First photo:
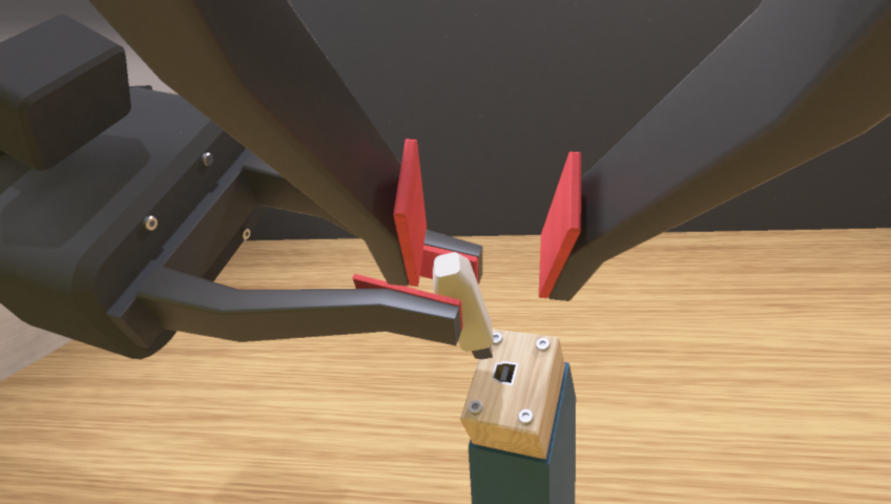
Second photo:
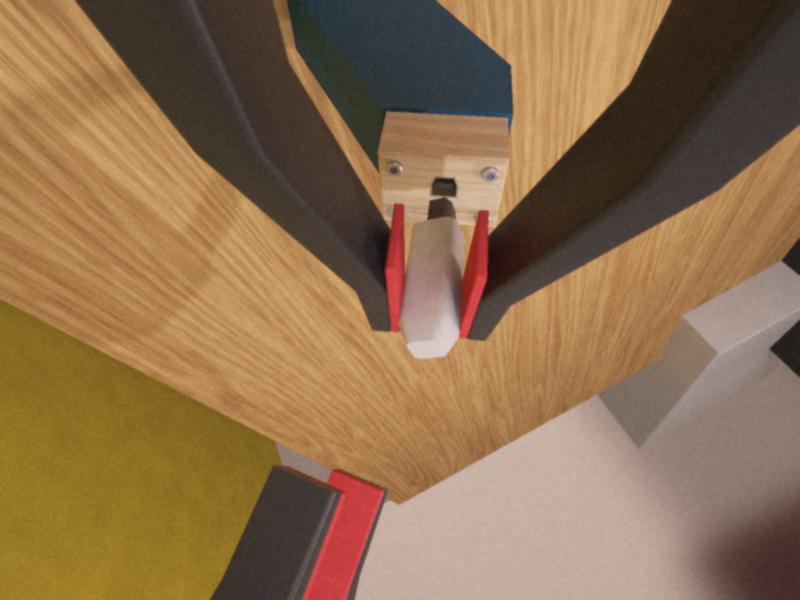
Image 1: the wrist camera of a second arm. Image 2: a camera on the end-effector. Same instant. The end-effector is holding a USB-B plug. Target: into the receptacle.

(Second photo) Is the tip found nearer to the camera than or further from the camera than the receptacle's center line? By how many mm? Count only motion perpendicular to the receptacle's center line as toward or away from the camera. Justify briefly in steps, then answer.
The second photo: tip at (441, 206), receptacle at (444, 187)
The first photo: tip at (483, 351), receptacle at (504, 372)
Let g be the gap along the axis, d the offset away from the second photo's camera, and s the offset to the right in the second photo
s ≈ -0.5 mm
In the second photo it looks 6.1 mm out along the axis: 0.65 g + 0.76 d = 6.1
In the first photo it looks 10.5 mm out along the axis: 0.52 g - 0.45 d + 0.72 s = 10.5
Solving: g = 16.0 mm, d = -5.7 mm
=> 5.7 mm nearer

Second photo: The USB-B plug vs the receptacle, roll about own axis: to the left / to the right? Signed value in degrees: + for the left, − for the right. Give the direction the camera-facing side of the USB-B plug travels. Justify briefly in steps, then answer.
Across its tip, its midline runs from (429, 208) to (453, 203)
Matched to the receptacle, that would run from (428, 205) to (453, 207)
So it's rolled about 21° to the left
=> 21
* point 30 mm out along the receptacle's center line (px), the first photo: (489, 331)
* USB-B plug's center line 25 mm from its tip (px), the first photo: (468, 314)
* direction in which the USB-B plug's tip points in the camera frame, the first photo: [0.27, 0.65, 0.71]
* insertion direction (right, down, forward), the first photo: [0.26, 0.66, 0.70]
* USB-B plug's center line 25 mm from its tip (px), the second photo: (435, 265)
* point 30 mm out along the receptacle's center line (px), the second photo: (438, 250)
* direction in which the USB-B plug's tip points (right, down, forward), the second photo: [0.12, -0.80, 0.58]
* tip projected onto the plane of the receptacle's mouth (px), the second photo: (443, 174)
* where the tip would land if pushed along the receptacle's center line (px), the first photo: (491, 371)
